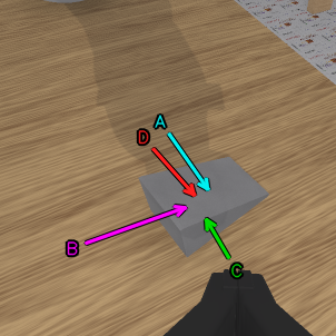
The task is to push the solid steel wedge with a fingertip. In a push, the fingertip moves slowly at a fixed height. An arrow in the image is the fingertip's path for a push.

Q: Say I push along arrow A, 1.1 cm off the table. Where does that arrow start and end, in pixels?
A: From (169, 134) to (207, 188)

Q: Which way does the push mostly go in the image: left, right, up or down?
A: down

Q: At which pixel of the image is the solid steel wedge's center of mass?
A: (197, 200)

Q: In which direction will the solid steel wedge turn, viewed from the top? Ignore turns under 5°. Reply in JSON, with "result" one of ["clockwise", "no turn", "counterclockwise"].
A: {"result": "clockwise"}
